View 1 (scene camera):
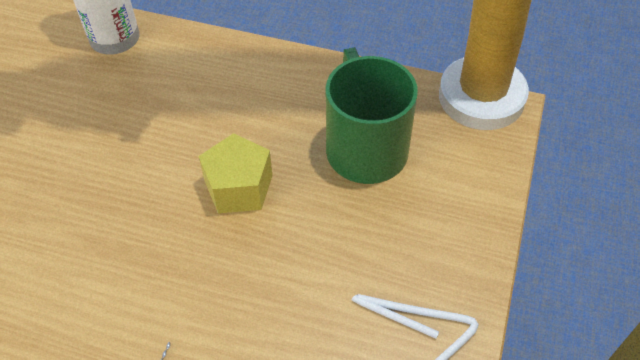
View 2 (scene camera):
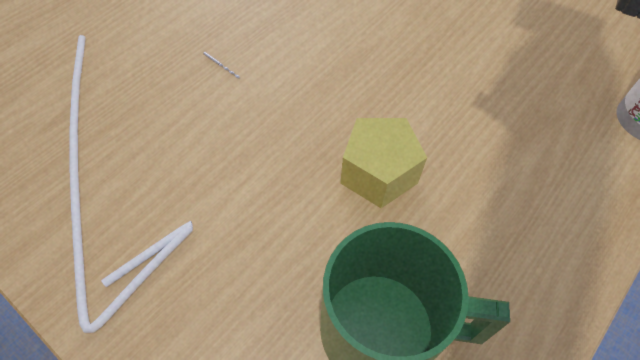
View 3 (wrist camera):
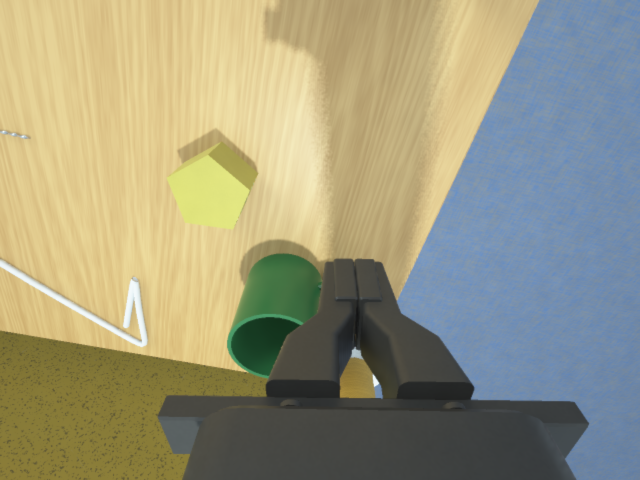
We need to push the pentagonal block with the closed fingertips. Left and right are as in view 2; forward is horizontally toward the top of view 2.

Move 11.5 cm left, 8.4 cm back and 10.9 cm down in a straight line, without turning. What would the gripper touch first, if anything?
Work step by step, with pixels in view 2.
Path of the gripper's tip: (638, 4) to (395, 243)
Height above the table: 19.3 cm to 8.4 cm
After 17.1 cm, a finger hits the mug at (411, 225).
Answer: The mug
